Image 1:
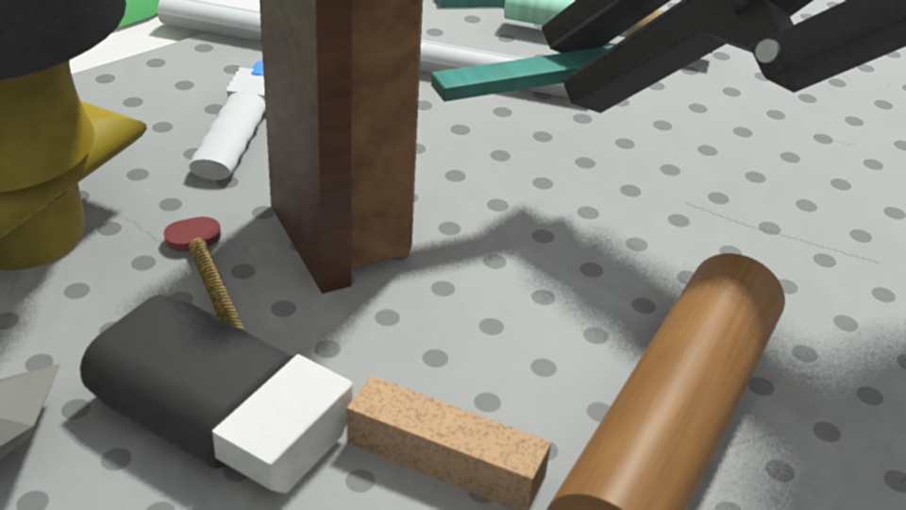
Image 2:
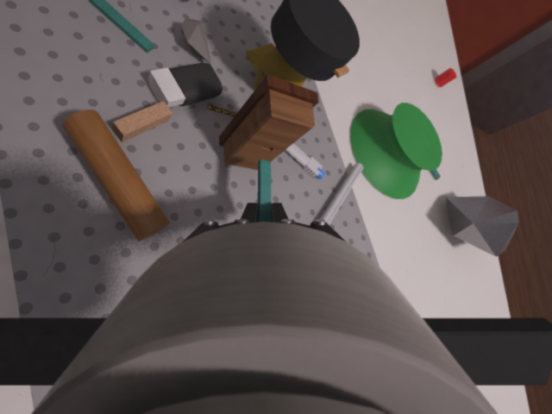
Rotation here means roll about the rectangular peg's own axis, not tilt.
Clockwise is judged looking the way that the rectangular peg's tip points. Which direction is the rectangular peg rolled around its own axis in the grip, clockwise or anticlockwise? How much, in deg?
Clockwise, 31 deg
